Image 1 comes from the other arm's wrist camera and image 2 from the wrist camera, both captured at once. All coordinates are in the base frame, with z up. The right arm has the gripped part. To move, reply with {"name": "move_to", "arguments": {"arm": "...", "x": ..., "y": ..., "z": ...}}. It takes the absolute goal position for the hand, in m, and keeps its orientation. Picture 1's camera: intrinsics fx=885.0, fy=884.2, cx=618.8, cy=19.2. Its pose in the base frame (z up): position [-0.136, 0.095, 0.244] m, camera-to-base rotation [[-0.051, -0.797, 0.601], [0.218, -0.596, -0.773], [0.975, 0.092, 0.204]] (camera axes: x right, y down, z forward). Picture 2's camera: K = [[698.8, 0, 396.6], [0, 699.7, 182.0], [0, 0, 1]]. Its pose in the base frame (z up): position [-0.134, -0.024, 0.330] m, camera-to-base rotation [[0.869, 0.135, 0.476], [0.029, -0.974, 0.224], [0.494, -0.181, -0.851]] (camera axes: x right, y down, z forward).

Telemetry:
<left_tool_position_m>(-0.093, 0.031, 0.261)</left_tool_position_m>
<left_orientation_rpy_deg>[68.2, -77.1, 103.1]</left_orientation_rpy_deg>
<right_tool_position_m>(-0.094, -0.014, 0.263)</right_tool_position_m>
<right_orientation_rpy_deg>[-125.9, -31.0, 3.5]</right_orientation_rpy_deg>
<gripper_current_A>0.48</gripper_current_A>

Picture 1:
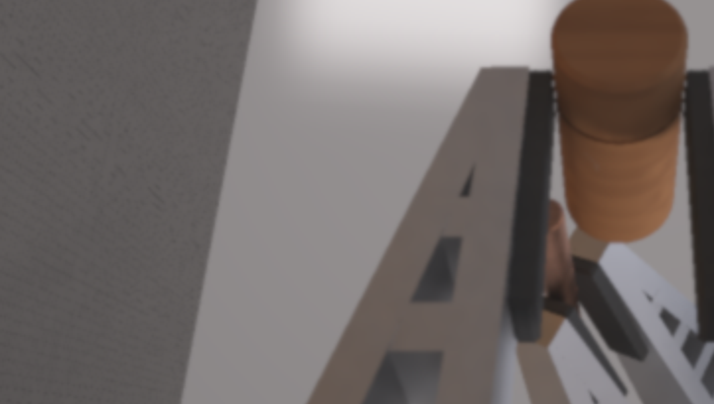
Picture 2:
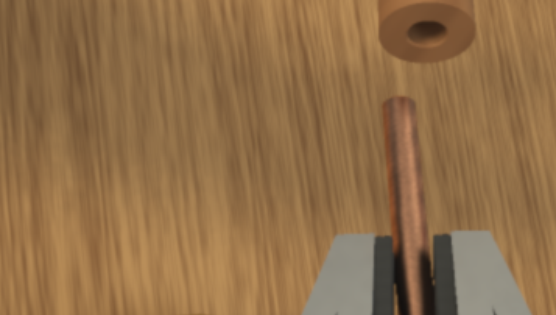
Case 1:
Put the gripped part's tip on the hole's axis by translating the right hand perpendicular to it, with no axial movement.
{"name": "move_to", "arguments": {"arm": "right", "x": -0.095, "y": -0.012, "z": 0.271}}
